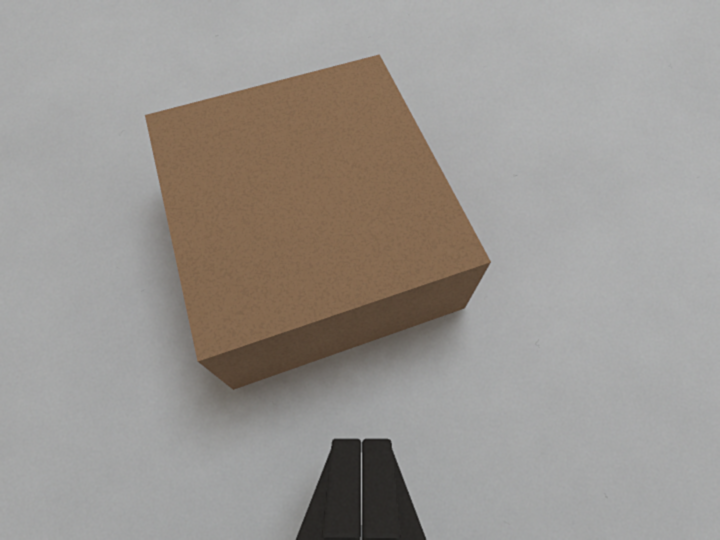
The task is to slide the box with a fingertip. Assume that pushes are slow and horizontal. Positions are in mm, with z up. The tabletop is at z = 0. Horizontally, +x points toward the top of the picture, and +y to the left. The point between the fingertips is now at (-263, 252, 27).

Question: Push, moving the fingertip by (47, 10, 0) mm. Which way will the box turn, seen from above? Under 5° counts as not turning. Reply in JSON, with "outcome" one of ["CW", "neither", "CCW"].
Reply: {"outcome": "neither"}

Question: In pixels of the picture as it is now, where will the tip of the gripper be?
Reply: (327, 284)

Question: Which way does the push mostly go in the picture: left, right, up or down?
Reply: up

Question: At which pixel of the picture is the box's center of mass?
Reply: (309, 214)

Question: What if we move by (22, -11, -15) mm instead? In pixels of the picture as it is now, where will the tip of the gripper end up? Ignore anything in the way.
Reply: (396, 376)
